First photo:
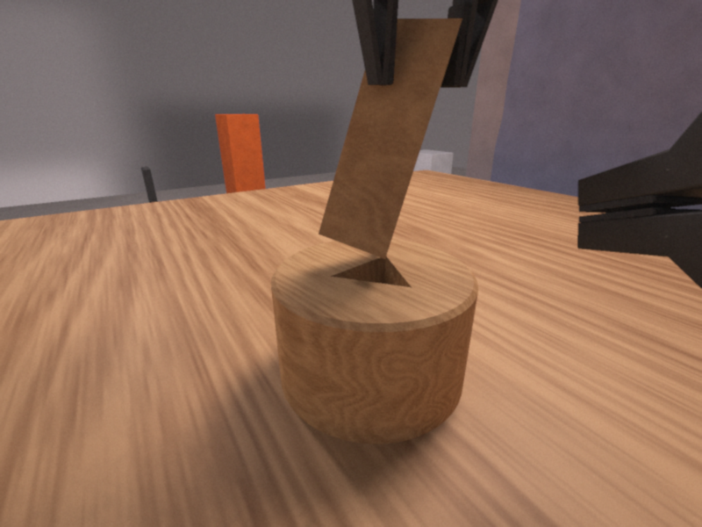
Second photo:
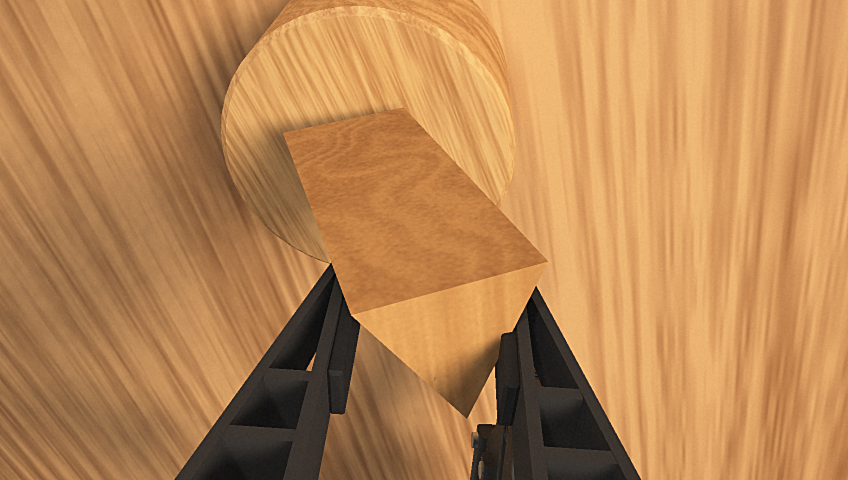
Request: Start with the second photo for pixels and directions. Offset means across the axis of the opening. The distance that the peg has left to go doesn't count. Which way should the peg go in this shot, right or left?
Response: It should go right.
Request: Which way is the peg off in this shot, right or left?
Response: It's off to the left.
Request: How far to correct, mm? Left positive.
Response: -4.7 mm
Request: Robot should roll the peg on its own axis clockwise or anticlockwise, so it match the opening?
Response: anticlockwise
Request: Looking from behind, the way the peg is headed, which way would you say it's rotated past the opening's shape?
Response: Clockwise.
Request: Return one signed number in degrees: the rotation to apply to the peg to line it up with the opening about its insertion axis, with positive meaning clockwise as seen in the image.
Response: -16
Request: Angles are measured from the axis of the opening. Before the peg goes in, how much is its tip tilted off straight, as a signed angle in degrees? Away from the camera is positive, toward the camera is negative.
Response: +13°
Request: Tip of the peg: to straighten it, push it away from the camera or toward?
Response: Toward
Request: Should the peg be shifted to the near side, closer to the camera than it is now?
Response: No
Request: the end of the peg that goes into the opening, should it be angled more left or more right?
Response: right
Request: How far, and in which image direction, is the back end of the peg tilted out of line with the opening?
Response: 18° to the right
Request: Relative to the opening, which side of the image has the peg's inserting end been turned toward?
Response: Left
